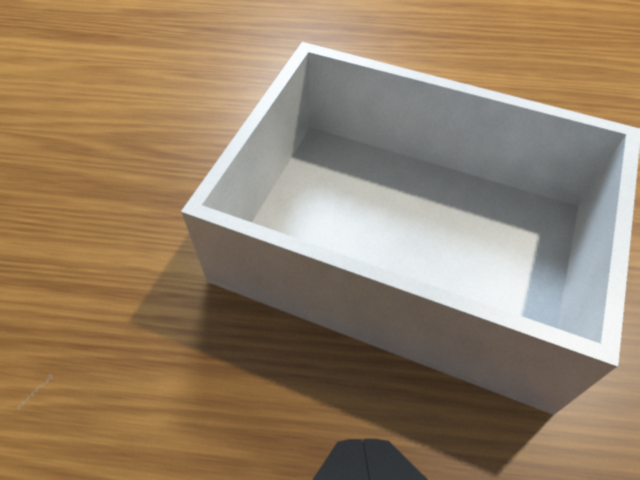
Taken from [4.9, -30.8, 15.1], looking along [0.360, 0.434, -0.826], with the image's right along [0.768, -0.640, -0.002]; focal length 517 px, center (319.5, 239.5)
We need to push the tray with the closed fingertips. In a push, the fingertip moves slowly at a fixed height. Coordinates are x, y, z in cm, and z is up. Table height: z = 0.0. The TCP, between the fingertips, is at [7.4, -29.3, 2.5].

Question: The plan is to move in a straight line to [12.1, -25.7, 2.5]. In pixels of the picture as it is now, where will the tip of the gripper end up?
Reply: [399, 241]

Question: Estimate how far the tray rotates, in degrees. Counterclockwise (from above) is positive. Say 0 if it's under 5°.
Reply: 0
